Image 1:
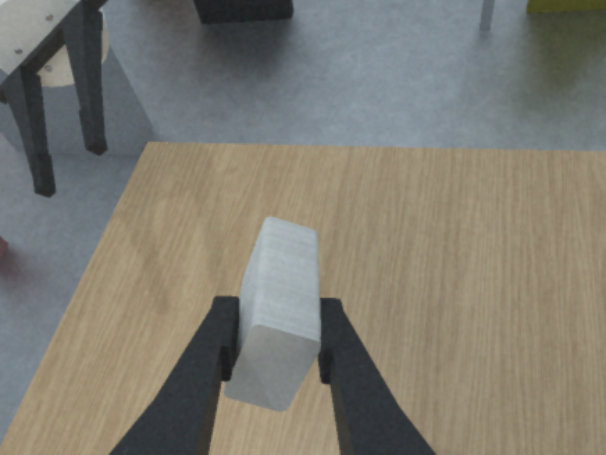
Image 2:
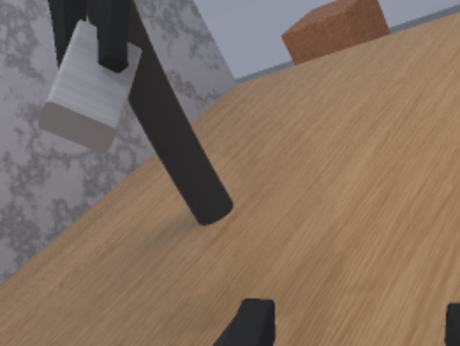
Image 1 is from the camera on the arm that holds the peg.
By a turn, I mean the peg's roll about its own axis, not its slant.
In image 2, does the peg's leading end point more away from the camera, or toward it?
Toward
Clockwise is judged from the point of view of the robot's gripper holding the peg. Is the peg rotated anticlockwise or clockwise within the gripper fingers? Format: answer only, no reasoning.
Clockwise
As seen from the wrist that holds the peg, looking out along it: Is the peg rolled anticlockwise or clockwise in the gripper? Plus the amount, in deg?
Clockwise, 18.0°
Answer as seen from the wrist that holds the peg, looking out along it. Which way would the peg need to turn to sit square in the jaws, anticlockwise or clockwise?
Anticlockwise
